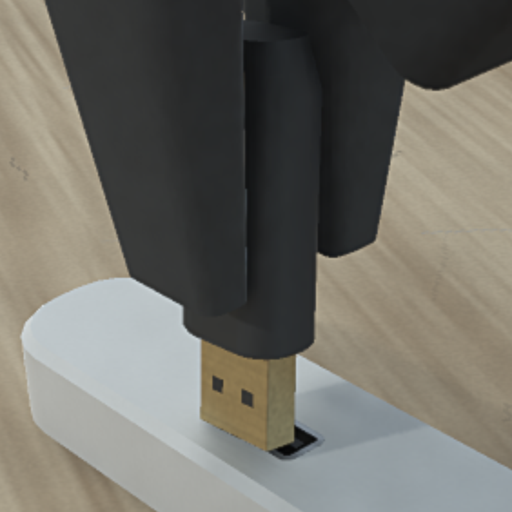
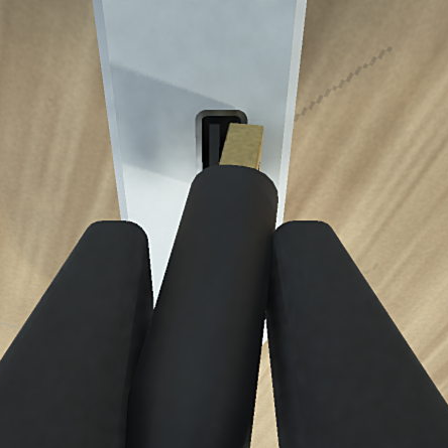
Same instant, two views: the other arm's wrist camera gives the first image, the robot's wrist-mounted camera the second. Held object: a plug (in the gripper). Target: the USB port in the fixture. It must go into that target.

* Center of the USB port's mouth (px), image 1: (266, 426)
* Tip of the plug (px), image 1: (246, 431)
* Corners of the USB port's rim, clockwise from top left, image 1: (215, 414), (247, 397), (319, 439), (287, 457)
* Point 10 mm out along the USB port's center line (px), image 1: (263, 355)
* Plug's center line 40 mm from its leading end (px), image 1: (251, 95)
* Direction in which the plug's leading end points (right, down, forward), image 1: [0.02, 0.93, 0.38]
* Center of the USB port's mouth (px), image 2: (220, 159)
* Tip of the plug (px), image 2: (244, 162)
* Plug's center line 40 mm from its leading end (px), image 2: (193, 424)
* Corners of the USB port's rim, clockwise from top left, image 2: (201, 115), (241, 115), (237, 198), (202, 198)
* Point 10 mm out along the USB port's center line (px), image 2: (222, 199)
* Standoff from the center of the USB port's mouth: 1.0 mm
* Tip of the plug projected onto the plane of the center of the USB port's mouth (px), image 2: (244, 159)
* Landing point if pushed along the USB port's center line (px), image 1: (246, 438)

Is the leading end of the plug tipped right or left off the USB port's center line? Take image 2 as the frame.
Right

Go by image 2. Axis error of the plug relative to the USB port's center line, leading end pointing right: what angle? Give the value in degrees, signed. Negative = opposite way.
9

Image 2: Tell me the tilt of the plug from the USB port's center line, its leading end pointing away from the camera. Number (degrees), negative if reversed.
-5

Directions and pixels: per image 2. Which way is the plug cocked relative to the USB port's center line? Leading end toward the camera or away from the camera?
Toward

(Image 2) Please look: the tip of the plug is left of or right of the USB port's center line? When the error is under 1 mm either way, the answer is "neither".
Right

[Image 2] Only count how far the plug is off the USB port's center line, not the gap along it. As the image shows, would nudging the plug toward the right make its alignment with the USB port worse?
Yes

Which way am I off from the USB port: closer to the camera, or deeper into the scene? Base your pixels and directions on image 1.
Closer to the camera.

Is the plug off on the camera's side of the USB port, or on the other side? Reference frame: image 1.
the camera's side
